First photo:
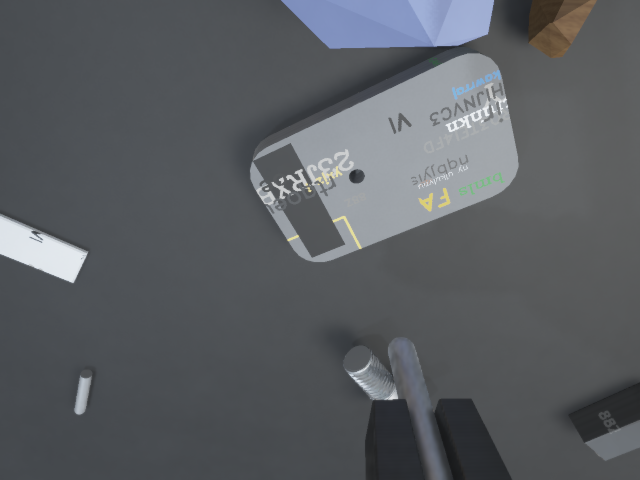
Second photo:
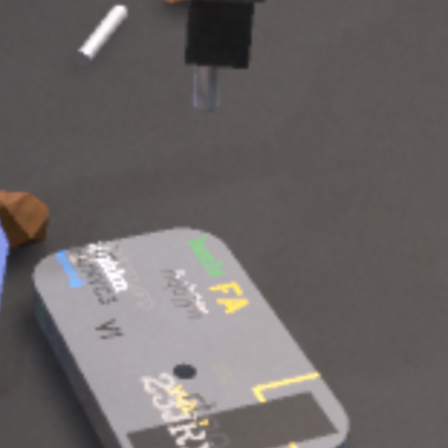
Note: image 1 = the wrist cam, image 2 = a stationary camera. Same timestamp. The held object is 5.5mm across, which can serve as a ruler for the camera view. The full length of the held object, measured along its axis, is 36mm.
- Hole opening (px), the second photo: [184, 371]
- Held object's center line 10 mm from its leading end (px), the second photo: [207, 72]
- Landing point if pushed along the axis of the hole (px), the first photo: [357, 176]
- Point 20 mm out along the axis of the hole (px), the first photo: [363, 204]
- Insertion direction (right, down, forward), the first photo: [-0.04, -0.57, 0.82]
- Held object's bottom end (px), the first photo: [398, 340]
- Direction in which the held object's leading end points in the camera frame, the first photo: [-0.04, -0.57, 0.82]
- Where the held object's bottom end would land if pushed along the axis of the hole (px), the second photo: [184, 371]
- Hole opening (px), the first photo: [356, 176]
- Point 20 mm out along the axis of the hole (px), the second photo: [189, 308]
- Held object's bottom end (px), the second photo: [204, 111]

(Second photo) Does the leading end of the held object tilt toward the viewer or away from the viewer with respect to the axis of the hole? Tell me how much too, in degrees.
0.0°
